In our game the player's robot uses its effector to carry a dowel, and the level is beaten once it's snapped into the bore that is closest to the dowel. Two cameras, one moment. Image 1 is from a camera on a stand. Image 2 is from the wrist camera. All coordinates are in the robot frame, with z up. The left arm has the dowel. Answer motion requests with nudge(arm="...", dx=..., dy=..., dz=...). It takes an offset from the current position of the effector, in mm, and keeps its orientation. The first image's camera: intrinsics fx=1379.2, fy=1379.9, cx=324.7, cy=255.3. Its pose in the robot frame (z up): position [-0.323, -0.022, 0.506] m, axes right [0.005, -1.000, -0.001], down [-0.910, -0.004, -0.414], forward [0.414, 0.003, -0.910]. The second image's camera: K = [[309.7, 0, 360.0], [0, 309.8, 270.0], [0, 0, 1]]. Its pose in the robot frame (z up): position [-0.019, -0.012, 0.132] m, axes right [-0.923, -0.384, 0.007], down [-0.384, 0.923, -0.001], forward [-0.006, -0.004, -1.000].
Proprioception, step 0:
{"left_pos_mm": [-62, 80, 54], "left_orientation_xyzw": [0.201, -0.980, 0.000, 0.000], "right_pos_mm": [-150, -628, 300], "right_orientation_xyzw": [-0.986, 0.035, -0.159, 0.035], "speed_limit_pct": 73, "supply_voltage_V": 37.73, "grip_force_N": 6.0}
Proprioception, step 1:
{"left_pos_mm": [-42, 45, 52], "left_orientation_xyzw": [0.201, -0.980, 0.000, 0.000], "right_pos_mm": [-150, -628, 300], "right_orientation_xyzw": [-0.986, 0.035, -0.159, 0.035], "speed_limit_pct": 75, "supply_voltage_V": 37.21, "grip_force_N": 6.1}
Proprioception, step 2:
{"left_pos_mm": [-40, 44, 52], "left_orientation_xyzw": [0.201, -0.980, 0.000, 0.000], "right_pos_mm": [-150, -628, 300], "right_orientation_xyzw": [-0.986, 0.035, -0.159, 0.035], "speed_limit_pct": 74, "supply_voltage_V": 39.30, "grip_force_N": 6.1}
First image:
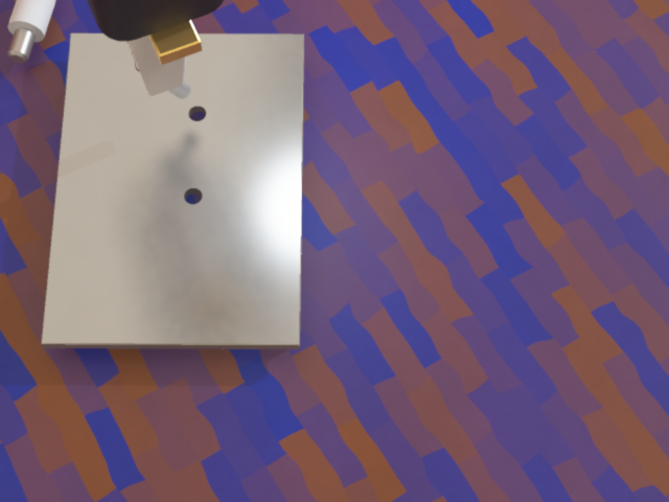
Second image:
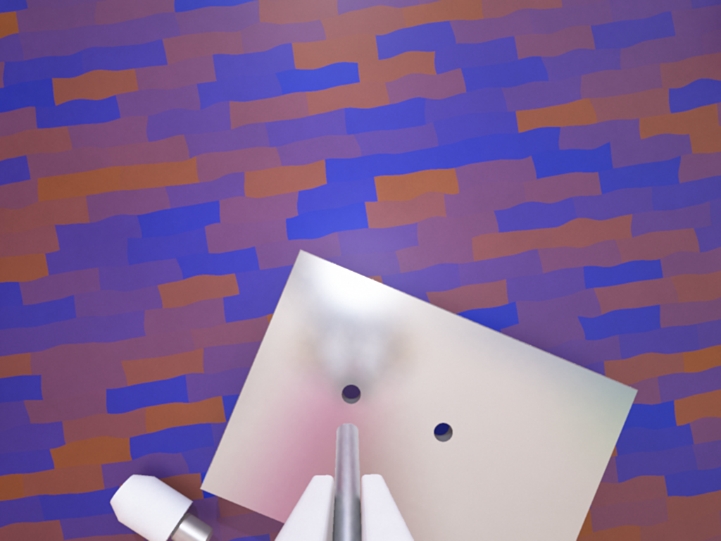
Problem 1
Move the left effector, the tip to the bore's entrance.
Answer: nudge(arm="left", dx=1, dy=-4, dz=-19)
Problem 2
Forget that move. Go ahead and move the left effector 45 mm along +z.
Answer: nudge(arm="left", dx=0, dy=0, dz=45)
